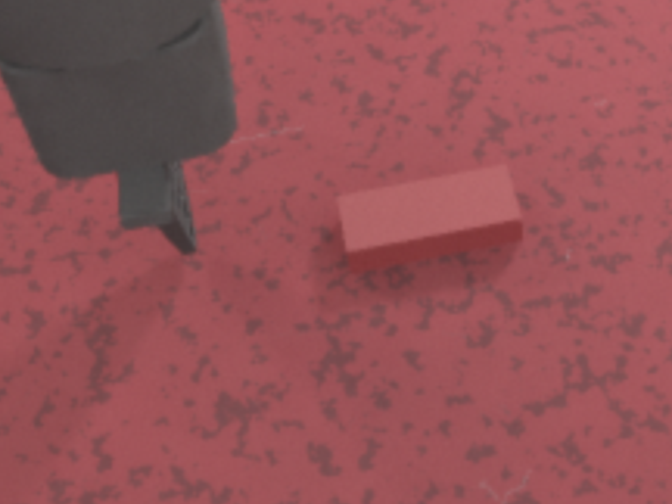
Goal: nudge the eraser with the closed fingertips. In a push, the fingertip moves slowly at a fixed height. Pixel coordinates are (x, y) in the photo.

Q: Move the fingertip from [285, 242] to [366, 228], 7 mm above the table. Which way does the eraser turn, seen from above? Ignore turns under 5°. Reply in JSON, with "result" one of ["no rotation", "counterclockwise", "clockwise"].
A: {"result": "no rotation"}
